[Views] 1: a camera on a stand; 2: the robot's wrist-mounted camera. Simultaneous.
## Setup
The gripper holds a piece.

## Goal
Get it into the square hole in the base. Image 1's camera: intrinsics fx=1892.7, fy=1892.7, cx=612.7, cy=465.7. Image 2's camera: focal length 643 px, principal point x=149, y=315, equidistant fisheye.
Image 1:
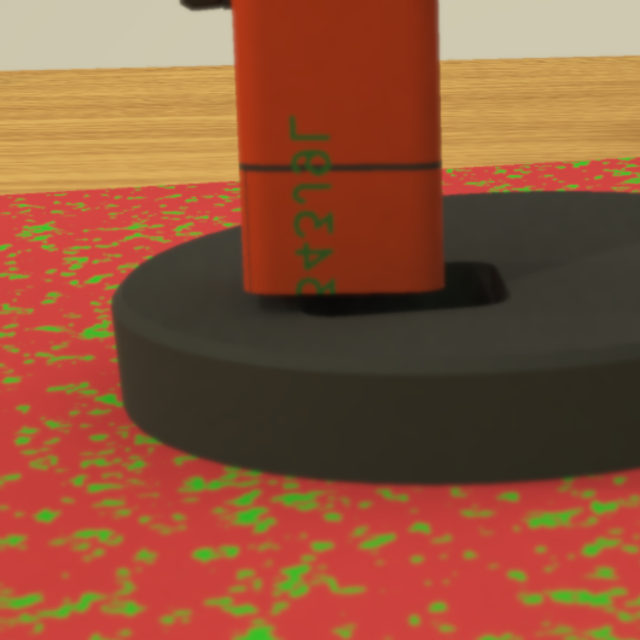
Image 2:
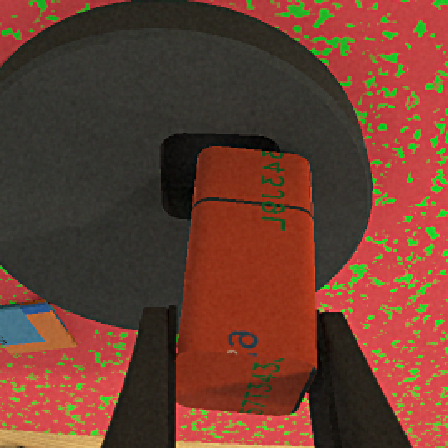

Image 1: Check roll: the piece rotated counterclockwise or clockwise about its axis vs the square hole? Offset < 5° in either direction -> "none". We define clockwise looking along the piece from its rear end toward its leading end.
none

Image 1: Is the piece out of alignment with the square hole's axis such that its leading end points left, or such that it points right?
left

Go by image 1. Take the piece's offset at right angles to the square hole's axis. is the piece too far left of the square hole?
yes

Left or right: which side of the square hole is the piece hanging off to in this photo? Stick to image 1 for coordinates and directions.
left

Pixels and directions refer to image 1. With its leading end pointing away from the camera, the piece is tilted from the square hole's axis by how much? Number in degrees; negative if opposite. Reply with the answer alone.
-4

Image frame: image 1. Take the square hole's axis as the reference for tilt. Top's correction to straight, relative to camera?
4° toward the camera.
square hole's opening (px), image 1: x=402, y=287
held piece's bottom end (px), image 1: x=345, y=278
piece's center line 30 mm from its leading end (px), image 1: x=337, y=13
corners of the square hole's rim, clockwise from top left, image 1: x=297, y=272, x=492, y=258, x=515, y=304, x=300, y=320
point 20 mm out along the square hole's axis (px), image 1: x=389, y=115
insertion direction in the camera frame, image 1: [0.03, 0.95, 0.33]
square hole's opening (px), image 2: x=219, y=179
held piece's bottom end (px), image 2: x=250, y=189
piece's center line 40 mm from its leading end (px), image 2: x=242, y=363
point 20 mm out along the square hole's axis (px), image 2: x=218, y=252
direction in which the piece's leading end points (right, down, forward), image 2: [0.12, -0.85, 0.52]
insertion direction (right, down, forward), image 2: [0.08, -0.81, 0.58]
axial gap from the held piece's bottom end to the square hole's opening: 1 mm
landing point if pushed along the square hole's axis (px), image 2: x=249, y=184
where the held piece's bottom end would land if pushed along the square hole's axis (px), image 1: x=346, y=289
